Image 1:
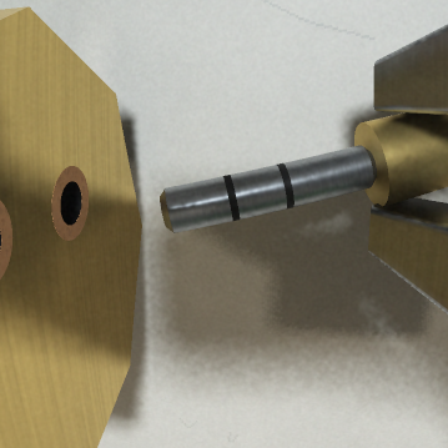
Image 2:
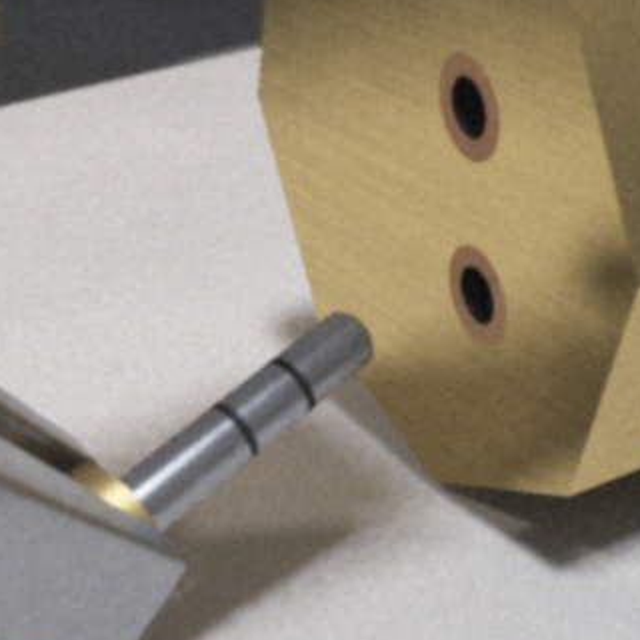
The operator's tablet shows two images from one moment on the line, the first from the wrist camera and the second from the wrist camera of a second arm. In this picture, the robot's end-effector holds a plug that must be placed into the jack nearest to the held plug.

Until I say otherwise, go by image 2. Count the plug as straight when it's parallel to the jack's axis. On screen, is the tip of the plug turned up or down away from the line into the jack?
up
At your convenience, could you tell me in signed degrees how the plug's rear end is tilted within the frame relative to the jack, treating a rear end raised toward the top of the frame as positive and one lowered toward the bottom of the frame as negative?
-19°
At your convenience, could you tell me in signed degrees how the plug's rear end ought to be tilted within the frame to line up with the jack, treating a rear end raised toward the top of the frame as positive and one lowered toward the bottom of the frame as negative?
+19°
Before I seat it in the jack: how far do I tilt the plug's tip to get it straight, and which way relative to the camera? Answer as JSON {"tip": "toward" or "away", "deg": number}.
{"tip": "toward", "deg": 3}
